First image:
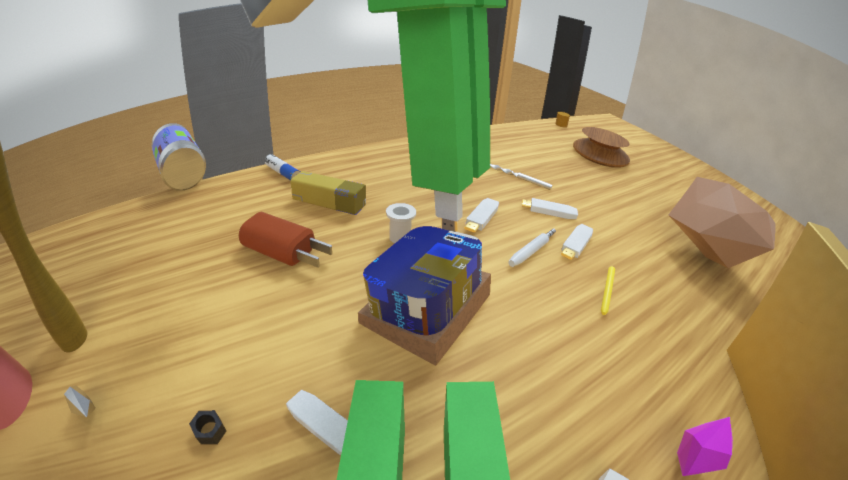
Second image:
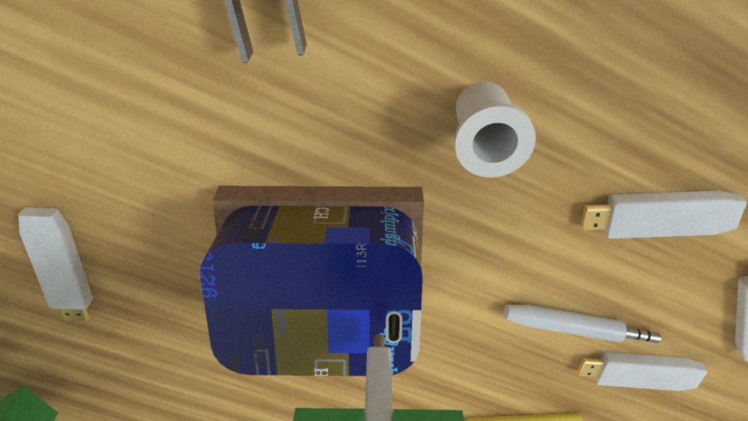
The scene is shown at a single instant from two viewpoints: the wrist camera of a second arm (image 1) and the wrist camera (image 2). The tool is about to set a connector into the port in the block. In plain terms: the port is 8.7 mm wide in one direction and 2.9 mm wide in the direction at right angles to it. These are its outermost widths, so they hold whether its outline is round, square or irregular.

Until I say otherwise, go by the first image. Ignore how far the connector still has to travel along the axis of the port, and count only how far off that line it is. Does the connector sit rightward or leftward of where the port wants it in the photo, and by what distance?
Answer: Leftward, 1.7 mm
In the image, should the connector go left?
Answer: No
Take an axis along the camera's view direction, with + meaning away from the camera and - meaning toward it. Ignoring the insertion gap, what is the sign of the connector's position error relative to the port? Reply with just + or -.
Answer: -
